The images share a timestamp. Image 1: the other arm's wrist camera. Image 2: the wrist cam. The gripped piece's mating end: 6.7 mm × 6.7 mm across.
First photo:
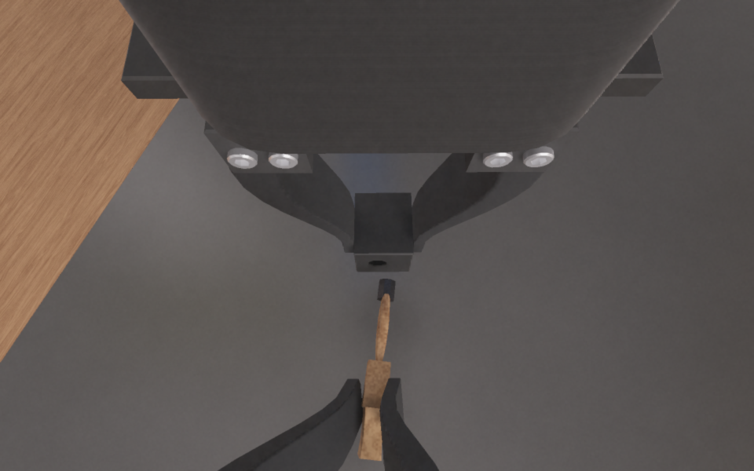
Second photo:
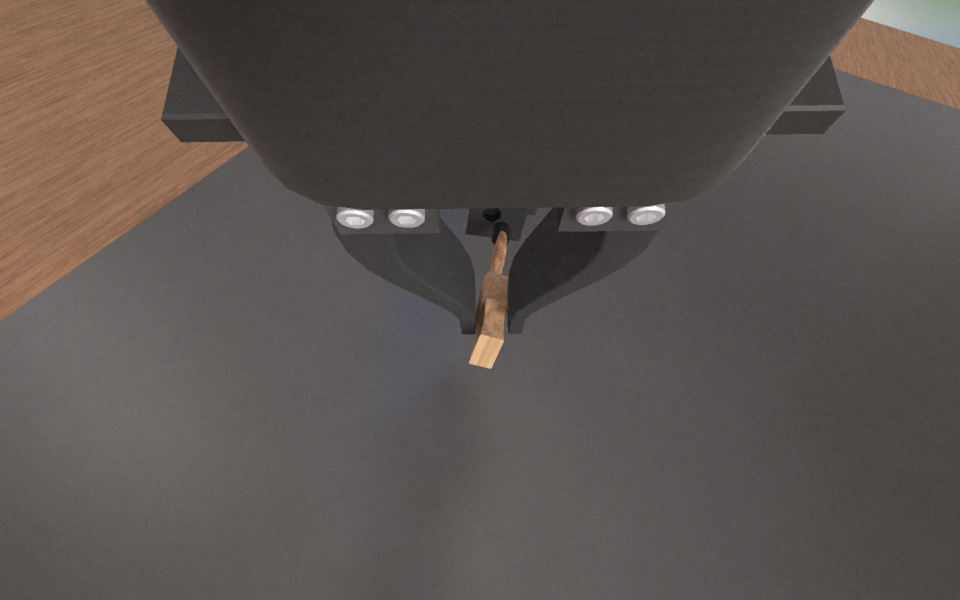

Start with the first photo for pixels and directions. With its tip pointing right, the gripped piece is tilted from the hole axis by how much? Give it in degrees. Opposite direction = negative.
7

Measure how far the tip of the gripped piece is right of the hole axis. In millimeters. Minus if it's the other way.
4.1

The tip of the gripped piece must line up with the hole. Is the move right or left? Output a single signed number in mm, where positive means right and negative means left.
-4.1

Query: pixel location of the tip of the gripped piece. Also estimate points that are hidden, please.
[387, 281]

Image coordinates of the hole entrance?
[377, 263]

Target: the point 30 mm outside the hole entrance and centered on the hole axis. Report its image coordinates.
[377, 334]

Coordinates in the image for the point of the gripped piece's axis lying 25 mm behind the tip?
[381, 341]

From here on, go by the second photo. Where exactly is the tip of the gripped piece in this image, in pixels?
[502, 228]

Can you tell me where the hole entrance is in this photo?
[491, 215]

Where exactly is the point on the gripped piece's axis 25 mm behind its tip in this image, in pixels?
[496, 268]

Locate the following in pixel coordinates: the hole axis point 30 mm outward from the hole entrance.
[493, 263]

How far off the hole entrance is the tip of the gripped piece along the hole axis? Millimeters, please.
7.8 mm

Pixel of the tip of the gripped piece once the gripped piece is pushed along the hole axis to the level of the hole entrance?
[501, 216]

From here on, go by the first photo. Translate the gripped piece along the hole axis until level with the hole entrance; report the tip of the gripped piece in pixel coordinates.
[387, 263]

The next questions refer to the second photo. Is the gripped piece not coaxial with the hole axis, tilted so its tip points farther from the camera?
yes

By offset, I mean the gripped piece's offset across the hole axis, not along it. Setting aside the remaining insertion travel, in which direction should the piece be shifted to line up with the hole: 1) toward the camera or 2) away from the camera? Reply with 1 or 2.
1
